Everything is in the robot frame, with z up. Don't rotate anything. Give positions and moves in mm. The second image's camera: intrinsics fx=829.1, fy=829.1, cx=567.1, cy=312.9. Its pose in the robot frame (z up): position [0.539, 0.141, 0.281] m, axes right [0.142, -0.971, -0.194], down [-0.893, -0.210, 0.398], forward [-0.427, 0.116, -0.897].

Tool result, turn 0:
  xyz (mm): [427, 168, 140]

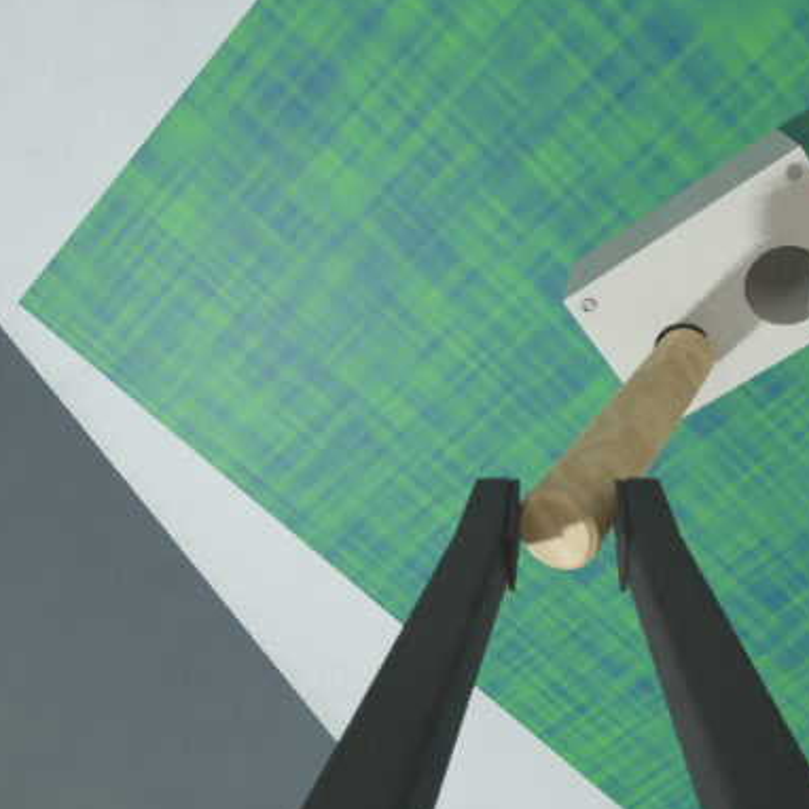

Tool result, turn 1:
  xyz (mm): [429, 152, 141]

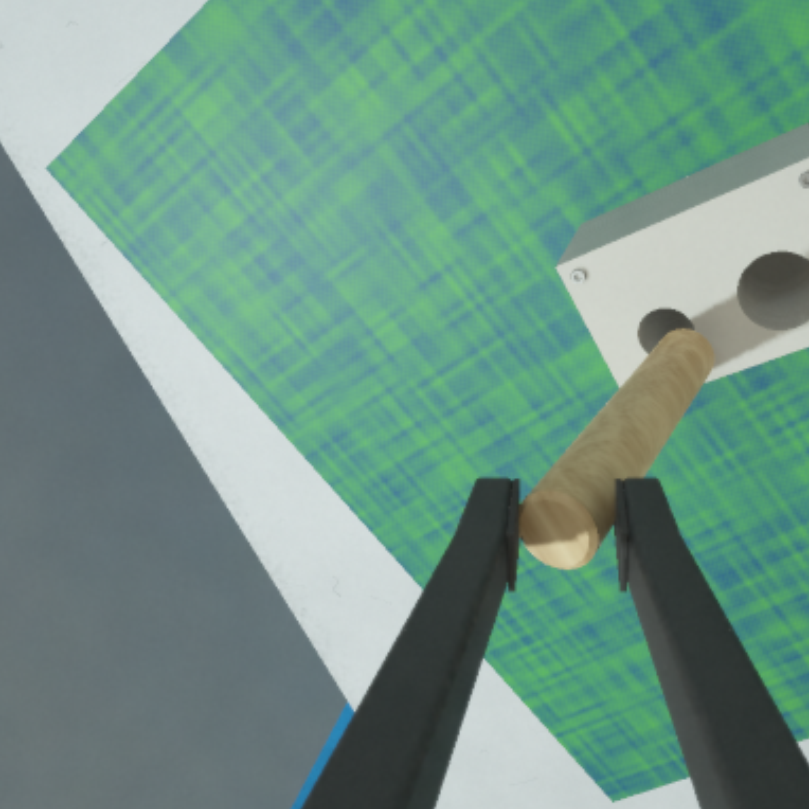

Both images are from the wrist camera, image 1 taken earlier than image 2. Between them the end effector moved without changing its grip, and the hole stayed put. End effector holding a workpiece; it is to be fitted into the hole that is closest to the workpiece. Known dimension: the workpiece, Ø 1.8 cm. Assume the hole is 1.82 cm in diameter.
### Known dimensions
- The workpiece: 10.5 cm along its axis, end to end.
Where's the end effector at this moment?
[429, 152, 141]
